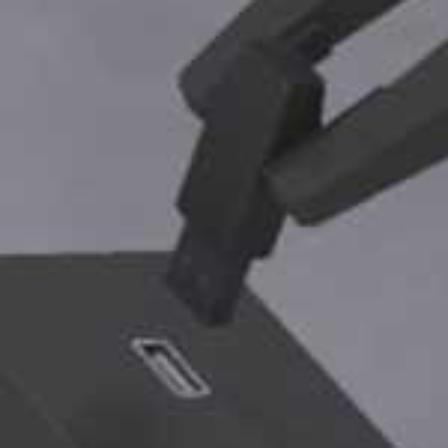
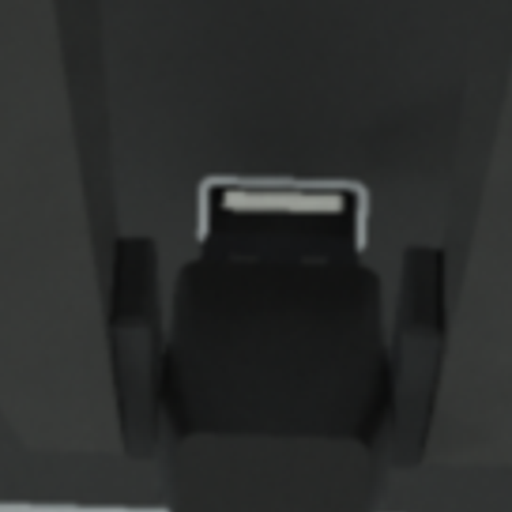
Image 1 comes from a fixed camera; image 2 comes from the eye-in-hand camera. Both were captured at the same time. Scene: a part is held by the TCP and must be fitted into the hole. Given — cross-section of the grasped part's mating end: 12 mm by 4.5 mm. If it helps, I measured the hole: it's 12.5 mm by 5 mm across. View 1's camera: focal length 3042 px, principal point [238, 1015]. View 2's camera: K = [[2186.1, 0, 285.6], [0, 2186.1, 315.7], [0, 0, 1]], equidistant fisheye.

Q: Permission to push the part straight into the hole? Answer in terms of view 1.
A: Yes. It's lined up and straight, so push it straight in.
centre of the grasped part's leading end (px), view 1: [195, 303]
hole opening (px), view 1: [170, 367]
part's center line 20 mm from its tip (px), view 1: [240, 184]
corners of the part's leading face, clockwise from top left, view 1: [161, 280], [186, 279], [228, 326], [204, 328]
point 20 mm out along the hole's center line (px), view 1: [214, 252]
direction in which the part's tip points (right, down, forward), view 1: [-0.33, 0.70, 0.64]
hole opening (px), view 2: [282, 215]
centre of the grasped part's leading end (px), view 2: [279, 262]
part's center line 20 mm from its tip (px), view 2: [276, 364]
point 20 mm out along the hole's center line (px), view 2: [279, 305]
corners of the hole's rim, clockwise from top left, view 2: [207, 184], [359, 189], [356, 246], [206, 241]
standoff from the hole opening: 1.12 cm
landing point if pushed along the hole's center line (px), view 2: [281, 214]
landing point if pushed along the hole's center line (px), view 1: [171, 367]
